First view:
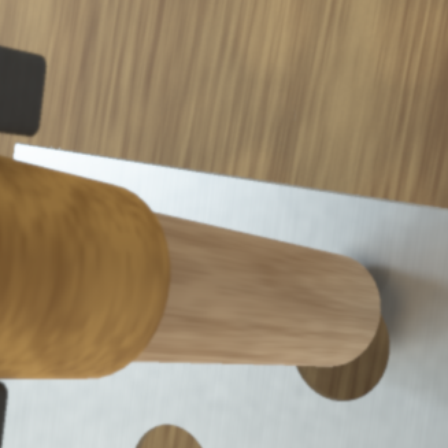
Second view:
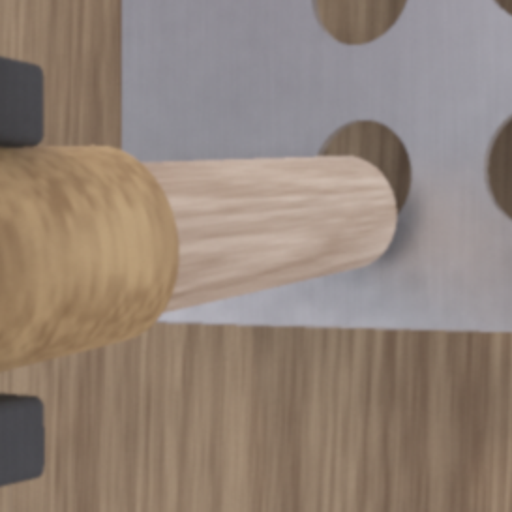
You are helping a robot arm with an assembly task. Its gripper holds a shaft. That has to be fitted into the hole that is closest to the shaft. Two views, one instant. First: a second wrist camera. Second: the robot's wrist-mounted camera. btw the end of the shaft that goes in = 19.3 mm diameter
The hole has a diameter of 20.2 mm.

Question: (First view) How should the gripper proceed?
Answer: Swing the shaft's rear end 6° toward the bottom of the picture, pivoting on its tip. Move the shaft 6 mm toward the bottom of the picture and 2 mm to the far side. Then guide it straight in.
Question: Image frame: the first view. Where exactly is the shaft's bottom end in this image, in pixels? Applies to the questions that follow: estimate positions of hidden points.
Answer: (334,310)
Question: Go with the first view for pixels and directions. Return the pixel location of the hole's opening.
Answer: (339,344)
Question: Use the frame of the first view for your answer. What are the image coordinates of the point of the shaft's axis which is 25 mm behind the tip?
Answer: (253,300)
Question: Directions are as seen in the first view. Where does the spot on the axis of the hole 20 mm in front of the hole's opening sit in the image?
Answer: (276,355)
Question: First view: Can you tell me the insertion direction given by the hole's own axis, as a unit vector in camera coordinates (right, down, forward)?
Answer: [0.49, 0.00, 0.87]
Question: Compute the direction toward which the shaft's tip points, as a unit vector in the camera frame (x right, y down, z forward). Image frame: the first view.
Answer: [0.48, 0.12, 0.87]
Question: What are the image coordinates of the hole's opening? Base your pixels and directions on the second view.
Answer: (360,177)
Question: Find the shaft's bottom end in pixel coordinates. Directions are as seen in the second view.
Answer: (350,212)
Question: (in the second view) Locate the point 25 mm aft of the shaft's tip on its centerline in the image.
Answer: (267,223)
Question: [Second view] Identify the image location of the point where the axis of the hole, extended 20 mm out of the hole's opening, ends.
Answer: (297,166)
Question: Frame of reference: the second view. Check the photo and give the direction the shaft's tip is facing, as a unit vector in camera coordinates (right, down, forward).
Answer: [0.48, -0.12, 0.87]
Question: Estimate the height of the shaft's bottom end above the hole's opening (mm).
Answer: 3 mm
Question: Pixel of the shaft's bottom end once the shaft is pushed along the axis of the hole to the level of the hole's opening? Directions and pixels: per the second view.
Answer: (360,213)
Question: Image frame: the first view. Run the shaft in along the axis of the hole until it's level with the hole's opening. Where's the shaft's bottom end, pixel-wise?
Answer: (344,309)
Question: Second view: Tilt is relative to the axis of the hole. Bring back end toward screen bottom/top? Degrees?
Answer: Toward screen top, 7°
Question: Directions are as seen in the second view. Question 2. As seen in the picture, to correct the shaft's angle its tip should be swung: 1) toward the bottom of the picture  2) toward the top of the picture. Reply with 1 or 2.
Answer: 1
